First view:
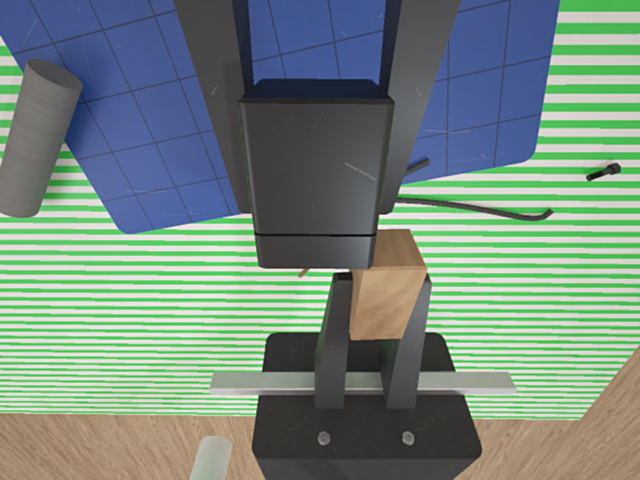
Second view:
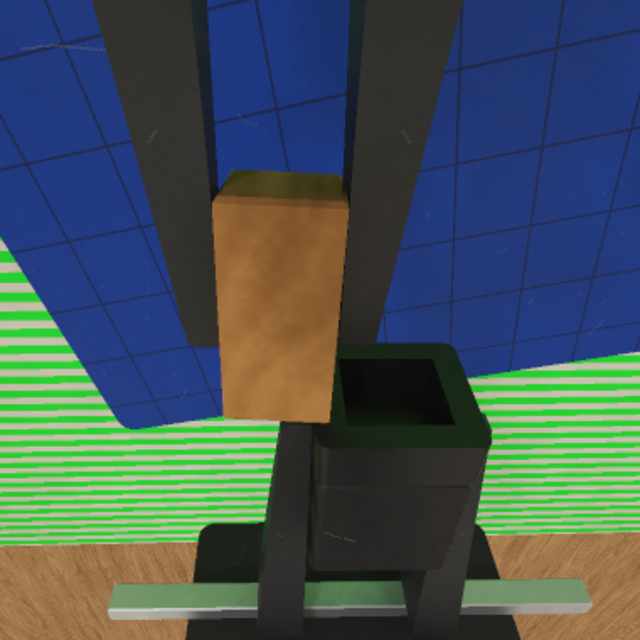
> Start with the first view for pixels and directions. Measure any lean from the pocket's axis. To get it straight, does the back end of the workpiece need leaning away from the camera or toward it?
Toward the camera
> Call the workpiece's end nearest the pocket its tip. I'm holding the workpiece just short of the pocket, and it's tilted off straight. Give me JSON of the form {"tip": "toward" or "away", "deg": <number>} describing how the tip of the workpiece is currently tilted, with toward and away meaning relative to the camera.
{"tip": "toward", "deg": 7}
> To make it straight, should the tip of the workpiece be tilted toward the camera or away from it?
The tip should be tilted 7° away from the camera.
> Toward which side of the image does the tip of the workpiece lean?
Right
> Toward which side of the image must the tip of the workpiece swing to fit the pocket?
Left
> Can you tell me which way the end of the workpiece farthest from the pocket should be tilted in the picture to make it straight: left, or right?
Right
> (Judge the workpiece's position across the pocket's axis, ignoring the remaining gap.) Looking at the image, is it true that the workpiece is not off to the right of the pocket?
No
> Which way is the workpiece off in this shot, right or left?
It's off to the right.
